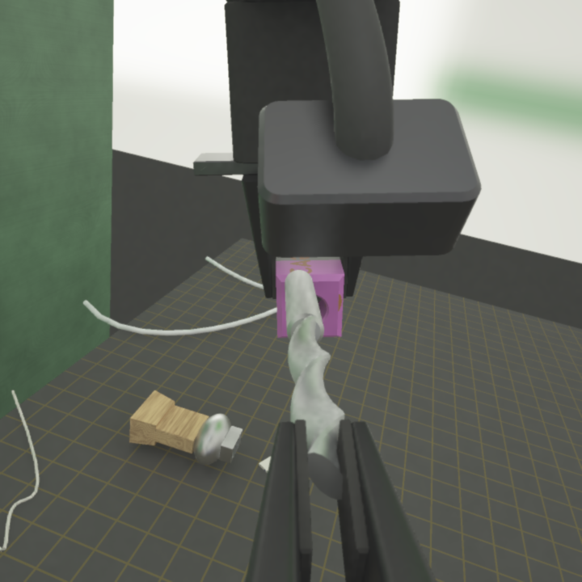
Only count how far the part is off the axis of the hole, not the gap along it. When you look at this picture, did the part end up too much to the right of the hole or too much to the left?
left
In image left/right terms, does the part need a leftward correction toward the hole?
No
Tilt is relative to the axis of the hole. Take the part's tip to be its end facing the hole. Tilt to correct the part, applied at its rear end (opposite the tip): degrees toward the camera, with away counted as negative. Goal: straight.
-10°
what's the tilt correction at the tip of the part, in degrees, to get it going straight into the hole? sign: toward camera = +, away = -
+10°
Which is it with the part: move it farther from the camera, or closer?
Move it farther from the camera, 18.7 mm.
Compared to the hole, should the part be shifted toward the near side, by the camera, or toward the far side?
Toward the far side, 18.7 mm.
